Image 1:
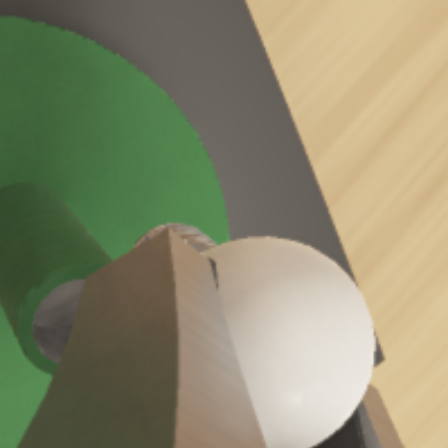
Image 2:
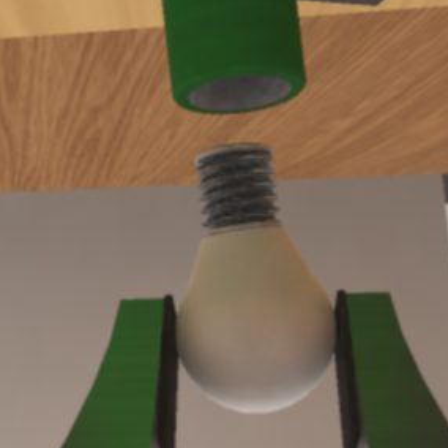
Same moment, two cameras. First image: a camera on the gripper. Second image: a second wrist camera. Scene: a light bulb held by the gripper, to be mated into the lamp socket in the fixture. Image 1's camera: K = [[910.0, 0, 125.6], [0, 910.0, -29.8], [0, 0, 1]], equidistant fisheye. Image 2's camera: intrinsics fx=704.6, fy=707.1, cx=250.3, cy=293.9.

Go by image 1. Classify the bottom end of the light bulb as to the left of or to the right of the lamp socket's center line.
right
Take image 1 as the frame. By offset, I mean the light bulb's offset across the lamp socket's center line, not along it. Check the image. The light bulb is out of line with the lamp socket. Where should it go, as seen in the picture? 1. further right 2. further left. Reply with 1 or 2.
2
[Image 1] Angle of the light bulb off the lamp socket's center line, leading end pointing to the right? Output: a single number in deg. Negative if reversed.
0
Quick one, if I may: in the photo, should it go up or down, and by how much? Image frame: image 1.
Down, 8.7 mm
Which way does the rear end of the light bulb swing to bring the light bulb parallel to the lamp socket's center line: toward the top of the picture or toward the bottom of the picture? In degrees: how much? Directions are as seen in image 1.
1° down
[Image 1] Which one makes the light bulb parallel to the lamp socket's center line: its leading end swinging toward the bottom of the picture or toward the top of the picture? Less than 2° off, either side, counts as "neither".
neither
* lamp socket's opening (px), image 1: (81, 323)
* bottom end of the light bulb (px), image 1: (168, 264)
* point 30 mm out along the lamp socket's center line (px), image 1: (161, 443)
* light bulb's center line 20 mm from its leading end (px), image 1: (234, 325)
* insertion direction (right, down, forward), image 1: [-0.31, -0.07, 0.95]
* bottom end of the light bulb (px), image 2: (233, 152)
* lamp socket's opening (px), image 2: (239, 94)
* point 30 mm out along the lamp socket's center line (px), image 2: (266, 330)
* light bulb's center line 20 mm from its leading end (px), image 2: (250, 289)
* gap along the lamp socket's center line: 3.9 mm
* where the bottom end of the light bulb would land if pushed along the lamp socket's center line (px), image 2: (230, 125)
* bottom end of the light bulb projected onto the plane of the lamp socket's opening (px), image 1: (157, 254)
